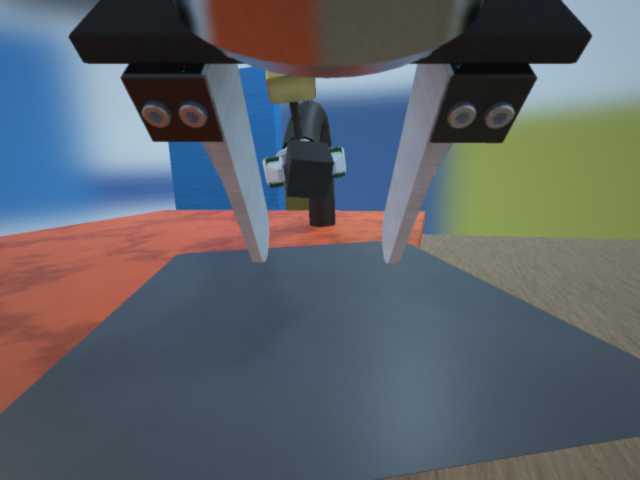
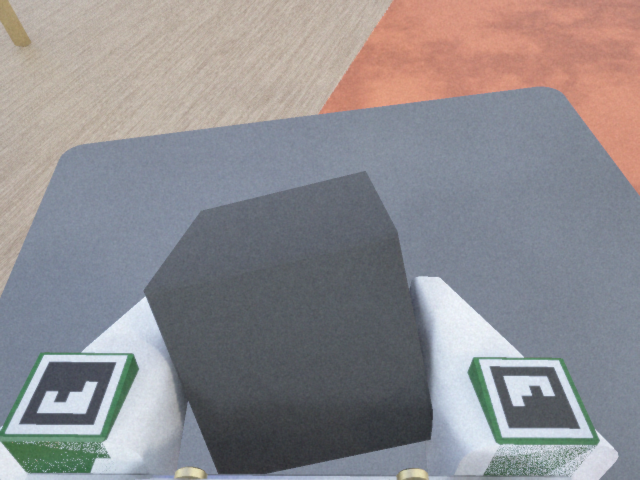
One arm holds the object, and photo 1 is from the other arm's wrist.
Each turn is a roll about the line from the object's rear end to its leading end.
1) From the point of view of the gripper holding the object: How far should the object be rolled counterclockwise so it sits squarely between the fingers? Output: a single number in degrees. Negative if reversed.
-15
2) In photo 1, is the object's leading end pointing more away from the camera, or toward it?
toward
